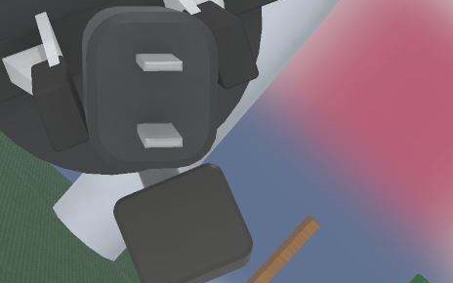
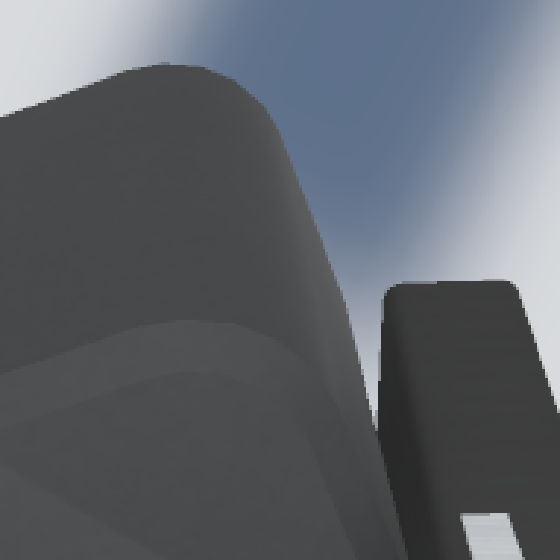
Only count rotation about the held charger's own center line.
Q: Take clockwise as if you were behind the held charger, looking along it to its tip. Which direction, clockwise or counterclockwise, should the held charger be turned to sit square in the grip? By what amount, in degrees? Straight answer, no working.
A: Clockwise, 19.5°
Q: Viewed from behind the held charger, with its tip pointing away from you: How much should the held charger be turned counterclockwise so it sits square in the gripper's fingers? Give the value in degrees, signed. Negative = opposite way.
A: -19.5
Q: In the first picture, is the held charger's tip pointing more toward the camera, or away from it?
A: Toward
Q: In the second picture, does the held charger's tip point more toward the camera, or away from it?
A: Away
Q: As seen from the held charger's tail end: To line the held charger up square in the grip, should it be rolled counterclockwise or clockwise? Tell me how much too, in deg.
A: Clockwise, 19.5°
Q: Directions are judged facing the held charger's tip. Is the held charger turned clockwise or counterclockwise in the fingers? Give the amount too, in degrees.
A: Clockwise, 19.5°
